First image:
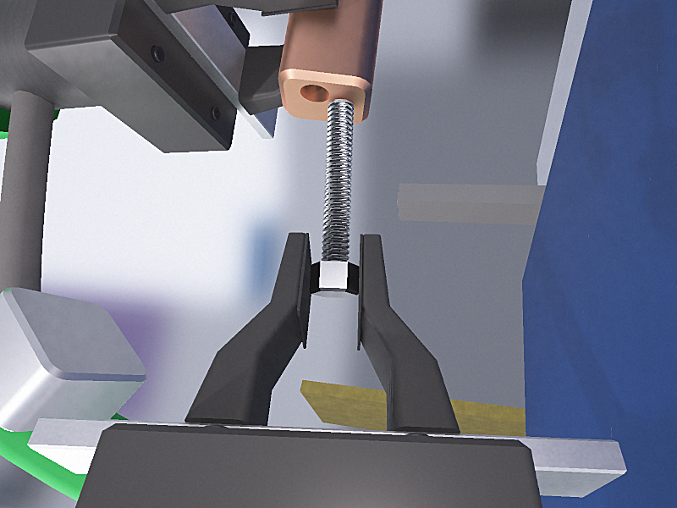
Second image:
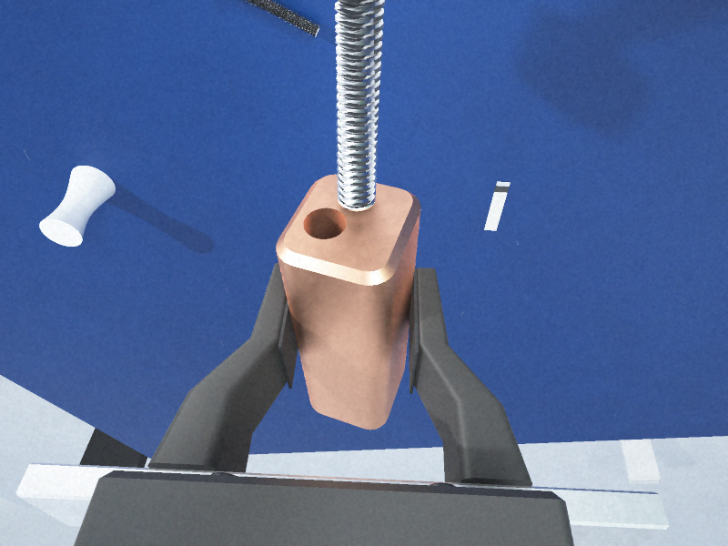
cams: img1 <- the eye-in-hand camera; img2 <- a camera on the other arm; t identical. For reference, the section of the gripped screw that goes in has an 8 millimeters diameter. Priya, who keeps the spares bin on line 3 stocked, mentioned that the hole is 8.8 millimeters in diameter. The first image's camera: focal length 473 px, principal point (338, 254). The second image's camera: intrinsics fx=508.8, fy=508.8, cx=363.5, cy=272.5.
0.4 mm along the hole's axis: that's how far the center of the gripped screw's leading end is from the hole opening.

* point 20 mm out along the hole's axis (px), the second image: (316, 140)
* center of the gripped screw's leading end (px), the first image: (341, 105)
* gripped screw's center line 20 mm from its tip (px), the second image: (357, 112)
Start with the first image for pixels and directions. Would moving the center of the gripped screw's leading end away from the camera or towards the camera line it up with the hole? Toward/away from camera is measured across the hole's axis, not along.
towards
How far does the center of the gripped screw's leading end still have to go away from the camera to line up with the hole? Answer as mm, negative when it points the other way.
-3
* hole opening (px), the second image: (324, 223)
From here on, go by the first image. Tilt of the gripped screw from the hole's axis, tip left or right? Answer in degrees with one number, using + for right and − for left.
-5
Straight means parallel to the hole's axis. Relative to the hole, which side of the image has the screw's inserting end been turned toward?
Left
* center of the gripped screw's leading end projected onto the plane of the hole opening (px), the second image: (356, 201)
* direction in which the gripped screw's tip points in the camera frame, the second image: [-0.02, 0.69, 0.73]
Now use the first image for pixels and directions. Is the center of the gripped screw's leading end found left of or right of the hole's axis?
right
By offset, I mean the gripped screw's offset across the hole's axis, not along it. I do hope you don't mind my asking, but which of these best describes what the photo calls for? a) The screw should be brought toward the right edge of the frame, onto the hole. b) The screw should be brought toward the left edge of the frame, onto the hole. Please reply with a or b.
b
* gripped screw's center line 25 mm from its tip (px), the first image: (338, 183)
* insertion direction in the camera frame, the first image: [0.12, -0.96, 0.25]
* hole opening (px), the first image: (314, 93)
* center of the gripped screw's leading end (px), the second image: (356, 200)
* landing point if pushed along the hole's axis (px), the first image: (341, 104)
